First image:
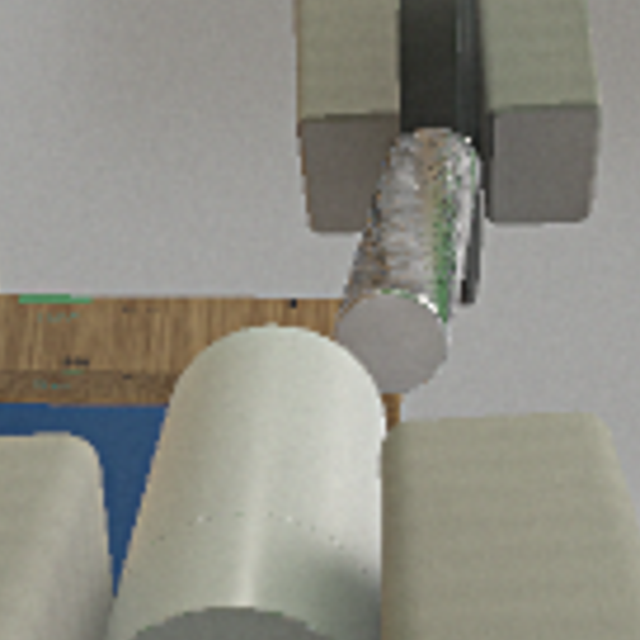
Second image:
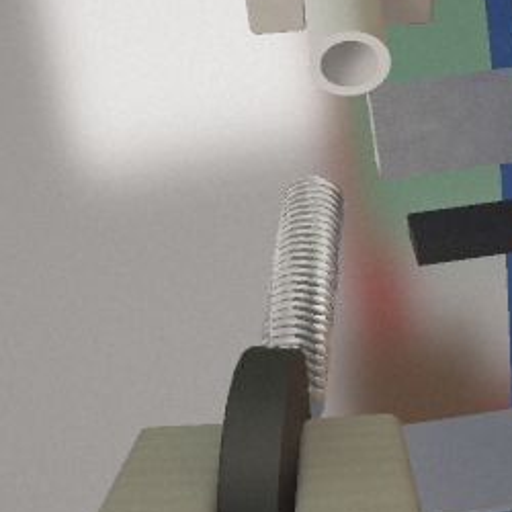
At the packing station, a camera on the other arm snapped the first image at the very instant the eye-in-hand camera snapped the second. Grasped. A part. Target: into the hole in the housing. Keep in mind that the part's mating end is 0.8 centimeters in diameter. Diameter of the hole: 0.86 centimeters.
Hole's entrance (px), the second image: [349, 64]
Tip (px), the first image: [390, 344]
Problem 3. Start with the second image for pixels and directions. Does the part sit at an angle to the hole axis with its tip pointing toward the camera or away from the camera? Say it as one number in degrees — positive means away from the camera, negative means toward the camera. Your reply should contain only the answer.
7
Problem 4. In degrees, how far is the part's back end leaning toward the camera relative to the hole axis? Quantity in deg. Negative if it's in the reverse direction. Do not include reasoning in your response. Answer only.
7
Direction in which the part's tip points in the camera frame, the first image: [-0.15, 0.37, -0.92]
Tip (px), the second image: [315, 197]
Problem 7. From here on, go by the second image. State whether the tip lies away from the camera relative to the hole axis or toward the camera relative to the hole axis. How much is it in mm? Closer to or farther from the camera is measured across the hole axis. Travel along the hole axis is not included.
Away, 3.4 mm
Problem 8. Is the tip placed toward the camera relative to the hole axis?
No
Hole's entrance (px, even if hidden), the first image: [276, 429]
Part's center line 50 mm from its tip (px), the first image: [449, 99]
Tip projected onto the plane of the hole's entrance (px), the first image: [393, 484]
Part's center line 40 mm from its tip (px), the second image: [278, 468]
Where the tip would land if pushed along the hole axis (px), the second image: [308, 85]
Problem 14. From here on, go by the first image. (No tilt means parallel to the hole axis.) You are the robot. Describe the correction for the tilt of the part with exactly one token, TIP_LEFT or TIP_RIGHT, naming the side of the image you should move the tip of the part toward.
TIP_RIGHT
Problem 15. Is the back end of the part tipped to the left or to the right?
right
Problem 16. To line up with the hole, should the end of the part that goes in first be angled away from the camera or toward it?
toward
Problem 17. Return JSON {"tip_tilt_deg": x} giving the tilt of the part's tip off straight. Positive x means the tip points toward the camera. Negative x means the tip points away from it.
{"tip_tilt_deg": -7}
